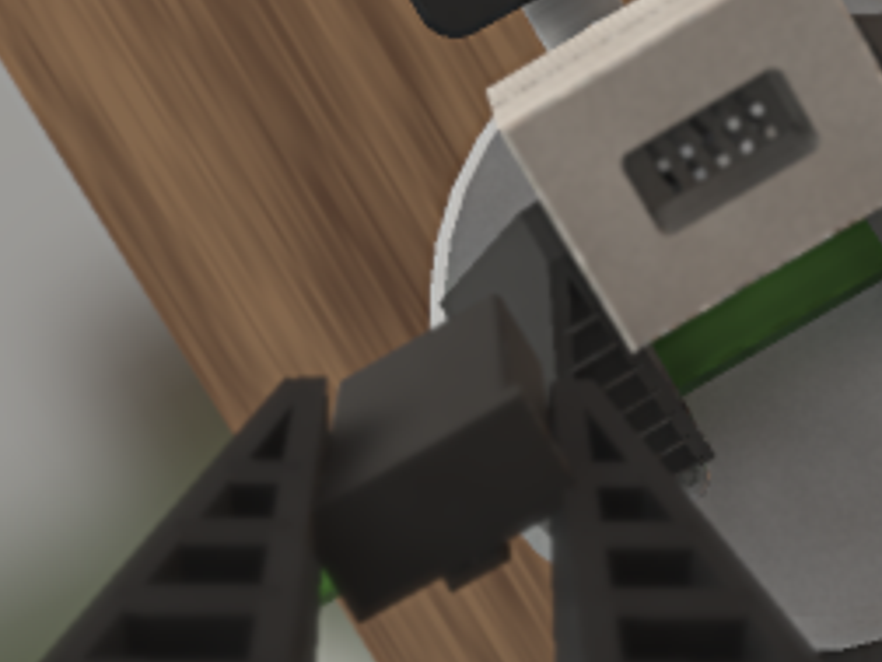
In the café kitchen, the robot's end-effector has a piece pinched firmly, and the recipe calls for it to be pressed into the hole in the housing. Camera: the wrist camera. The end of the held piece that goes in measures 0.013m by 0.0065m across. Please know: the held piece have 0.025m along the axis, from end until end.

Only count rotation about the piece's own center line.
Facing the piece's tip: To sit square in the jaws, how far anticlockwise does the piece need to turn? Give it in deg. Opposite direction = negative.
31
